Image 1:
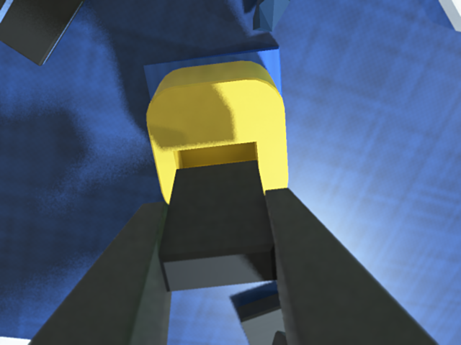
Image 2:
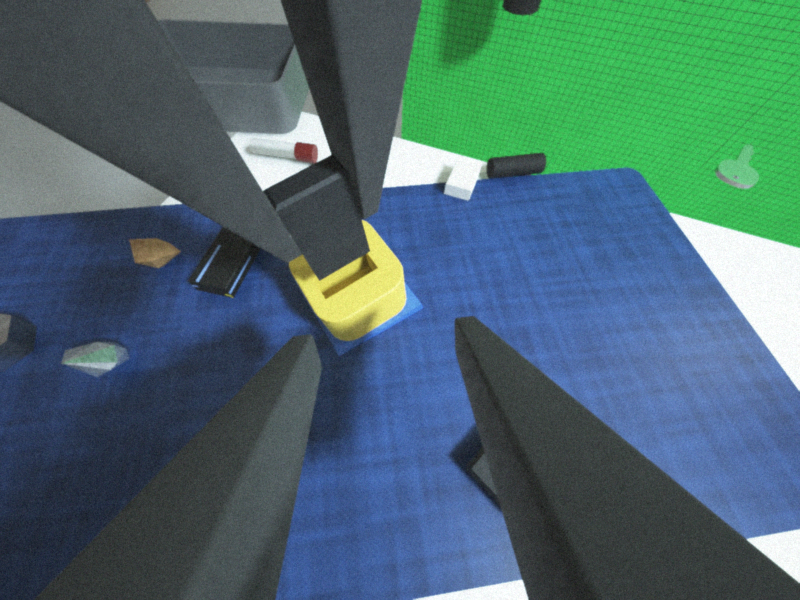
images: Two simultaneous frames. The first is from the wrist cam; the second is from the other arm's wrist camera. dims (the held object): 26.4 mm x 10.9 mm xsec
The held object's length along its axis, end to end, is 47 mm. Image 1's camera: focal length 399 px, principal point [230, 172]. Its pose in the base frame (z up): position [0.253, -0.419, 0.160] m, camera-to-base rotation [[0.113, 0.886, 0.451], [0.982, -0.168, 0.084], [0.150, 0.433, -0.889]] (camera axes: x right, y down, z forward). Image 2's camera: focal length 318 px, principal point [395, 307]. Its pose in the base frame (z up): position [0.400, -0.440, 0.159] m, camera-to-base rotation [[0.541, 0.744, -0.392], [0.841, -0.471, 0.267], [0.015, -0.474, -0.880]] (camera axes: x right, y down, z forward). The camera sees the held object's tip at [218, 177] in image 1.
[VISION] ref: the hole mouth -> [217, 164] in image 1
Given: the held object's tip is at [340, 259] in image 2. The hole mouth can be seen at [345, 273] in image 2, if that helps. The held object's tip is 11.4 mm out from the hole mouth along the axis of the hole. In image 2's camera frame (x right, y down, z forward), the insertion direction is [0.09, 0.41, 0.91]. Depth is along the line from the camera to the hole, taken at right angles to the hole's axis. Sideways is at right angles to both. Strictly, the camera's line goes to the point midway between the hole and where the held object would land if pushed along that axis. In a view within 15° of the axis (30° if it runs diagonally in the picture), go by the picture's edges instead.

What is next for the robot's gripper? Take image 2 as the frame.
It's lined up and straight, so push it straight in.
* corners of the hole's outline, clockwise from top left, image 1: [172, 151], [256, 141], [259, 176], [179, 185]
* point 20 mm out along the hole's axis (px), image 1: [217, 191]
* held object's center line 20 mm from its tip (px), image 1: [218, 209]
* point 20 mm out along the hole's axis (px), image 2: [334, 249]
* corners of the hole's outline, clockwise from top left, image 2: [312, 278], [364, 248], [378, 268], [325, 299]
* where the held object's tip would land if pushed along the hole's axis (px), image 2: [345, 272]
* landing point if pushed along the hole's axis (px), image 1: [218, 162]
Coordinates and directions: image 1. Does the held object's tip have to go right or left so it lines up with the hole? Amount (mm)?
0.5 mm left
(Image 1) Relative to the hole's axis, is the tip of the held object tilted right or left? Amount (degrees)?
0 degrees
